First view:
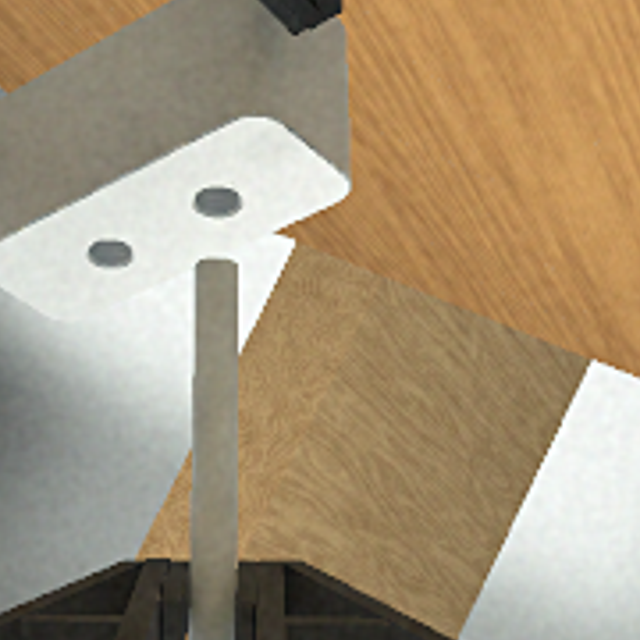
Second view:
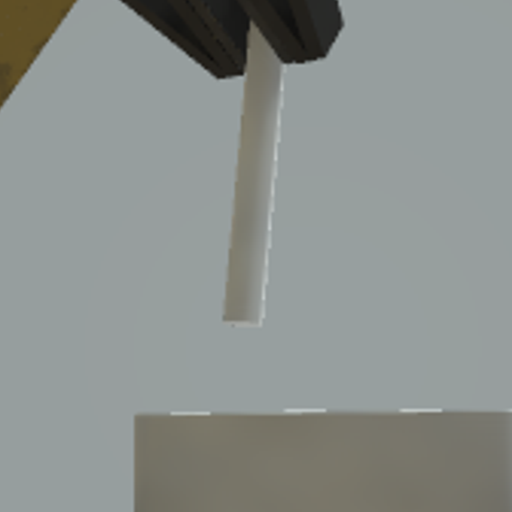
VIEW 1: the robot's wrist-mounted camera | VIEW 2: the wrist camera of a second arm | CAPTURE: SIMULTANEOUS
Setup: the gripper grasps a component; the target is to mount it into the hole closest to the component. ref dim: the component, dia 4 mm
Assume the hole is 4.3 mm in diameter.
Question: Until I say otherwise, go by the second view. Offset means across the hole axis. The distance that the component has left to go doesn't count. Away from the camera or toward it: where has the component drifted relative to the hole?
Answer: Toward it
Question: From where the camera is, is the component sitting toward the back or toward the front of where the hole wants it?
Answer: front
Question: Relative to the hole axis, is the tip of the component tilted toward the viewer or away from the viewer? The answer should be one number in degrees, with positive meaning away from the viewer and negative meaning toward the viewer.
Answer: -6.4
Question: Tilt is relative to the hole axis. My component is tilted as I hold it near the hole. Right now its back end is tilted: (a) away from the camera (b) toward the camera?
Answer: a
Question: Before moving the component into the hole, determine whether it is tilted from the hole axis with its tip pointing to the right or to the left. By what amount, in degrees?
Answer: Left, 5.6°
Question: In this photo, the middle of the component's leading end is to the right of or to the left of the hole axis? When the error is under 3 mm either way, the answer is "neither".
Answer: neither
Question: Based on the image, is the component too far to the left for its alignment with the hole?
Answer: Yes
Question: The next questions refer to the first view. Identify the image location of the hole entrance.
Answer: (217, 202)
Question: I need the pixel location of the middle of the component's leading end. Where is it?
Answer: (216, 267)
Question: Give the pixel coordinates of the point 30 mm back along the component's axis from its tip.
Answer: (213, 589)
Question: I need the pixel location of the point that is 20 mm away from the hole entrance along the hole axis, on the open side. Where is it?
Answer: (214, 384)
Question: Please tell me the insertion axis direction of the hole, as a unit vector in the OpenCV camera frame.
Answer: [0.03, -0.83, 0.55]
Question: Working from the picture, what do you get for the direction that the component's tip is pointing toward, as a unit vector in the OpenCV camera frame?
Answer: [0.02, -0.91, 0.42]
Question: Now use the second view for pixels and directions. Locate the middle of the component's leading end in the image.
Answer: (242, 324)
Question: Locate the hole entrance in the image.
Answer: (258, 411)
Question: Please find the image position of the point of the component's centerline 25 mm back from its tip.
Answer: (263, 87)
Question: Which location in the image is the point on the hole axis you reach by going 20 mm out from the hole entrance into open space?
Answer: (255, 216)
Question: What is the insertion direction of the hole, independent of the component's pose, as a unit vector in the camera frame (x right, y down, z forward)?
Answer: [0.01, 1.00, -0.04]
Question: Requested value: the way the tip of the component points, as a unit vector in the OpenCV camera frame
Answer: [-0.08, 0.98, -0.15]
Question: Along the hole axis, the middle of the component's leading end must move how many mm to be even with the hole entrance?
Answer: 9 mm
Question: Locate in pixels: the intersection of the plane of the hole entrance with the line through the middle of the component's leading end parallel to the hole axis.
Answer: (243, 412)
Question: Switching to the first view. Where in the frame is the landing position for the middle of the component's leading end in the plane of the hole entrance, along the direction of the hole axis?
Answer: (218, 188)
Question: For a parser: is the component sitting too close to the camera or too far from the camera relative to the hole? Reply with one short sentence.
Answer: It is too close to the camera.
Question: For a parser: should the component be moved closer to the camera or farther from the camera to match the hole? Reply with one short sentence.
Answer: It should be moved farther from the camera.
